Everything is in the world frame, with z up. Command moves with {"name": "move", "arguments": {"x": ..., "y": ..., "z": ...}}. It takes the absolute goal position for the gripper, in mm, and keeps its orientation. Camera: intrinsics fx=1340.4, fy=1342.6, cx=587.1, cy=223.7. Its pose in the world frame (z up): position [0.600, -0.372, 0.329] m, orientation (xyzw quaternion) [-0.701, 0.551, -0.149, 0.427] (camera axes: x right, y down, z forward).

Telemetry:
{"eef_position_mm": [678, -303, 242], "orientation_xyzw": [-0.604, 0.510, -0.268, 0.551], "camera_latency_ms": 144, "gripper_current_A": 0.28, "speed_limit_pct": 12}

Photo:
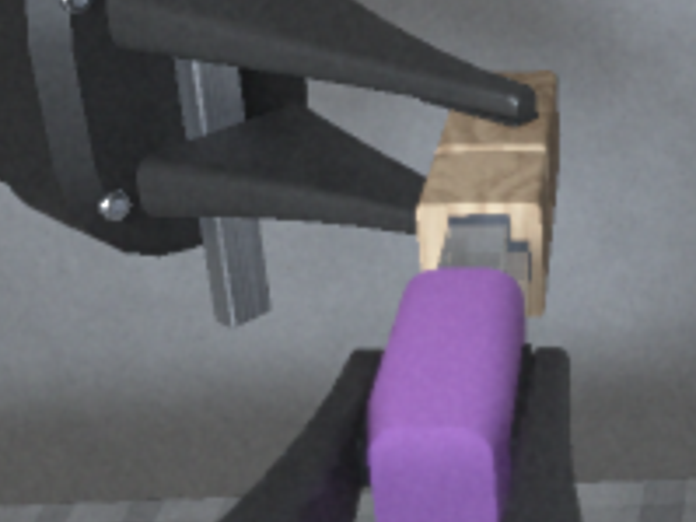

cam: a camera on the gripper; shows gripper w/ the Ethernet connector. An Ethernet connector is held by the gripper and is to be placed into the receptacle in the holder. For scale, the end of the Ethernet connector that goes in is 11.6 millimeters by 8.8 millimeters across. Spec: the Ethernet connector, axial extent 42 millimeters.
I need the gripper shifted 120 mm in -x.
{"name": "move", "arguments": {"x": 558, "y": -303, "z": 242}}
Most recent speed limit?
12%
